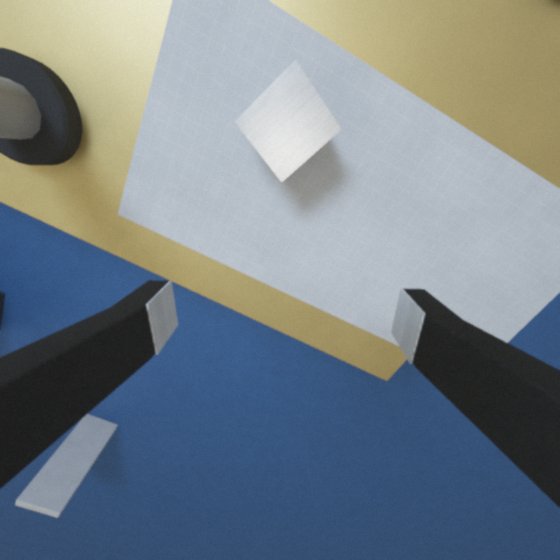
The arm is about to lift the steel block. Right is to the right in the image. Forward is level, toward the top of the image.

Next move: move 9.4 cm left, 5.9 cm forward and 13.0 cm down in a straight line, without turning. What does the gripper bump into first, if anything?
Nothing
